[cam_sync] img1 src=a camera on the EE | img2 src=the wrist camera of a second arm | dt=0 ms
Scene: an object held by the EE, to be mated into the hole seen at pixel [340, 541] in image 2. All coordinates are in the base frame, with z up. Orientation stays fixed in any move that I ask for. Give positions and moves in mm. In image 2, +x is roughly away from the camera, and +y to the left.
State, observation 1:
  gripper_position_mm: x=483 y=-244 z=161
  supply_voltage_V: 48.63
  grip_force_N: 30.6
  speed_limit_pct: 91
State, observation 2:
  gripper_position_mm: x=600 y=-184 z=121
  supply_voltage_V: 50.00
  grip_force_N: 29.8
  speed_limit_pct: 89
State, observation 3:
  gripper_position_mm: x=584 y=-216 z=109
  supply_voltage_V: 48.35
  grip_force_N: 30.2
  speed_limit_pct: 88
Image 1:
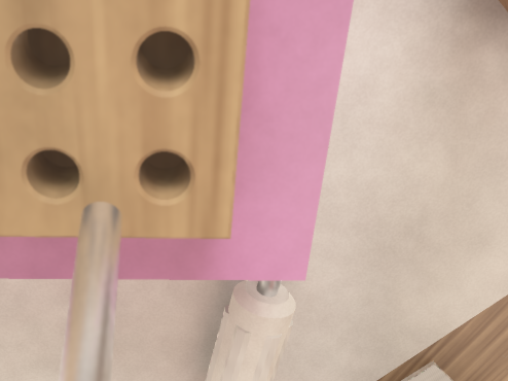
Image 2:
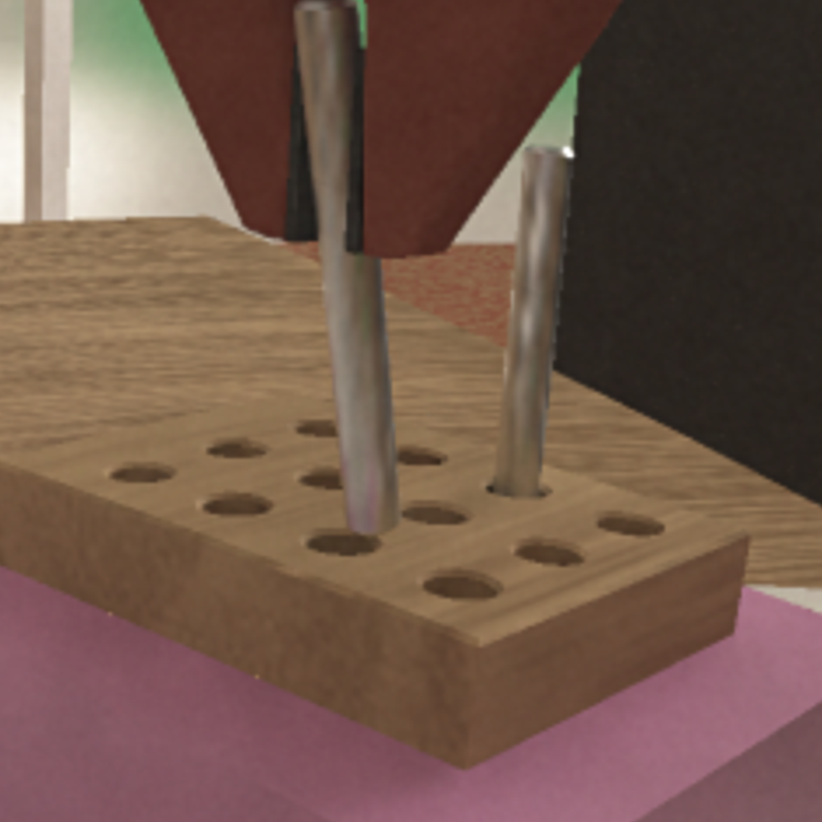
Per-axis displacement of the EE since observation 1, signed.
x=101 y=28 z=-52
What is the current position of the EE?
x=584 y=-216 z=109
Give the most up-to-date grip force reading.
30.2 N
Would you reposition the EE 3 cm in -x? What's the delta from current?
x=-30 y=0 z=0
